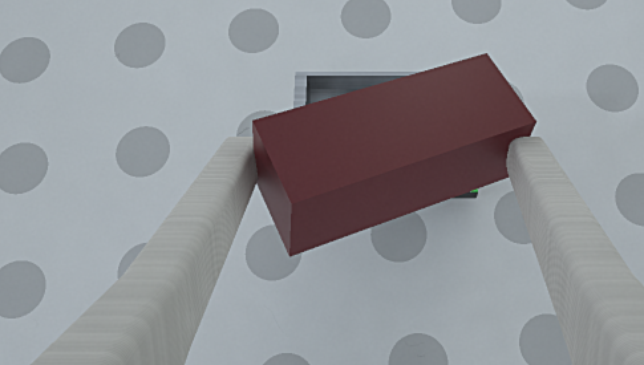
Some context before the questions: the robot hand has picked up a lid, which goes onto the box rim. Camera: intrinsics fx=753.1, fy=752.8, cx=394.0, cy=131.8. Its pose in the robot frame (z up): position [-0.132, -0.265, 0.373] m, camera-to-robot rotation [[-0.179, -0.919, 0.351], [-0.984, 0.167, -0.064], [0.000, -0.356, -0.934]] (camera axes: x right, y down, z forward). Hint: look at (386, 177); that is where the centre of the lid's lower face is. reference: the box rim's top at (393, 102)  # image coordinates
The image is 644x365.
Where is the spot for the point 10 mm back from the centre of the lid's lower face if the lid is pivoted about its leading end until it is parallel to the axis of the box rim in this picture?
(386, 161)
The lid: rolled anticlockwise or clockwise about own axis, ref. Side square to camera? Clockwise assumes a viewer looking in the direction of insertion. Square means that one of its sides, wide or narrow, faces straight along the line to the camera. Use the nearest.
Anticlockwise
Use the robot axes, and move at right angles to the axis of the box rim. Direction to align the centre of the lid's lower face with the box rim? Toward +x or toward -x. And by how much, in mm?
22 mm +x
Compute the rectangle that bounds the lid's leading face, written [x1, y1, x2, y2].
[254, 111, 512, 257]
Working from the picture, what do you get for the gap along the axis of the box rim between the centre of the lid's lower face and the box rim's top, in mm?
14
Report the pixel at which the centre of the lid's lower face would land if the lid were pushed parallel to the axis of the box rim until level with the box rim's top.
(387, 196)
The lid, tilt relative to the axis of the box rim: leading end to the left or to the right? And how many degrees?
8 degrees left
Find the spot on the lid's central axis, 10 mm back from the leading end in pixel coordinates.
(393, 148)
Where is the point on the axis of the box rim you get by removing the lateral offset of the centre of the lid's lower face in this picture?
(393, 76)
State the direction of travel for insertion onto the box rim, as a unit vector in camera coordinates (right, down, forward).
[0.00, 0.36, 0.93]
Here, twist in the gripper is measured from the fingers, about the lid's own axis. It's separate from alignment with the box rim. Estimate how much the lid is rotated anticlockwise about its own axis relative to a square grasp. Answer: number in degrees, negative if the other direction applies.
26
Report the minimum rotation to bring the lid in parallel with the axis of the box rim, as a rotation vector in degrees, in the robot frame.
[-10, -15, 0]
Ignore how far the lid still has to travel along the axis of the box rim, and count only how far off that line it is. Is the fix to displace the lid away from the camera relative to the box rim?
Yes
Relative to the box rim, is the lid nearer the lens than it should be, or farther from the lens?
Nearer
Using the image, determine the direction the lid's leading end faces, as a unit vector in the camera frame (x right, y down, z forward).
[-0.13, 0.61, 0.78]
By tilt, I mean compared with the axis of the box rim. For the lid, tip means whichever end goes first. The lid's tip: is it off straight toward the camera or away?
Toward, by 17°.
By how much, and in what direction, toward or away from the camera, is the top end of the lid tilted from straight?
17° away from the camera
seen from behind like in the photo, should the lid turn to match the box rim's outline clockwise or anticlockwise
clockwise
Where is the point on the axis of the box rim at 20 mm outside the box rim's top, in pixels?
(393, 63)
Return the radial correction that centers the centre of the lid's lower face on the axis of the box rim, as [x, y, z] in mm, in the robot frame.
[21.6, -5.3, 0.0]
